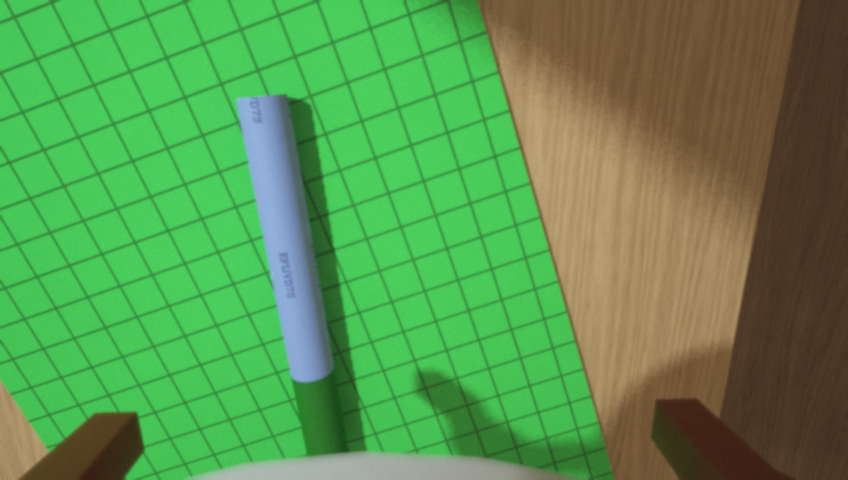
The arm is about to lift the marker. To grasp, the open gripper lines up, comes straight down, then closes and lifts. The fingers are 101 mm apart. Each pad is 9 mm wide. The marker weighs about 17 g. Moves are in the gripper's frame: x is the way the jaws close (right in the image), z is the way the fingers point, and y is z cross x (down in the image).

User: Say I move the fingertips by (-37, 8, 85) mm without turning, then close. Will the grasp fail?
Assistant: No.

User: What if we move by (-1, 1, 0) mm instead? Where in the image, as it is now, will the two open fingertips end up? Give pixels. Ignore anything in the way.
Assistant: (140, 438) and (649, 425)

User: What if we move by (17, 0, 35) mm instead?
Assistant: (275, 343) and (654, 335)

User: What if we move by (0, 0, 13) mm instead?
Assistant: (171, 394) and (626, 384)
